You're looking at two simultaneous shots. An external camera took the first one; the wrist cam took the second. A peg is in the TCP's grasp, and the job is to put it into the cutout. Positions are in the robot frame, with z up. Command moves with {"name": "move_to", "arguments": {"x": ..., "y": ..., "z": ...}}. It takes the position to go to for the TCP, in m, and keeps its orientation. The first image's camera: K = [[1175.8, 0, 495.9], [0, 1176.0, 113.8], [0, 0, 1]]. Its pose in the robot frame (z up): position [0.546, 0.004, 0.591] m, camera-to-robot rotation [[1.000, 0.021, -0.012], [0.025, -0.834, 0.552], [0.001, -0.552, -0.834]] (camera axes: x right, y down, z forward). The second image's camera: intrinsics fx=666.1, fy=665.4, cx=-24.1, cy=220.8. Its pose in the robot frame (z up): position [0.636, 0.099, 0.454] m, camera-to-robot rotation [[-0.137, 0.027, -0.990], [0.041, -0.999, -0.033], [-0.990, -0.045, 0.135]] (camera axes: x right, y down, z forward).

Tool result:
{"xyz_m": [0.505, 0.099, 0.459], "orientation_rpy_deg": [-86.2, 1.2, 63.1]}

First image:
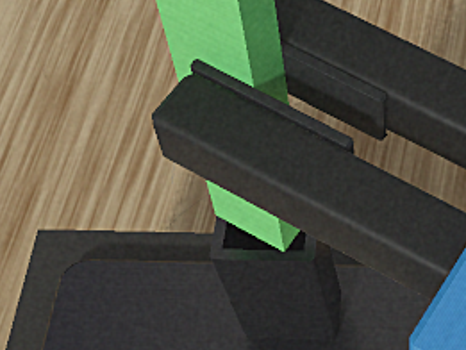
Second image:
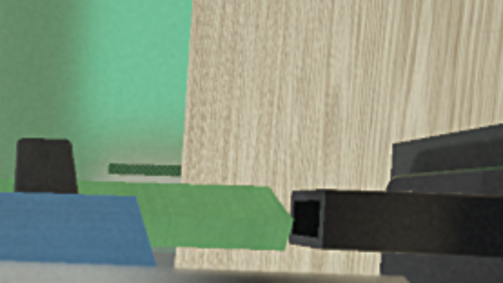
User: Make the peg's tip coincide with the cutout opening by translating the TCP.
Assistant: {"name": "move_to", "arguments": {"x": 0.505, "y": 0.099, "z": 0.454}}
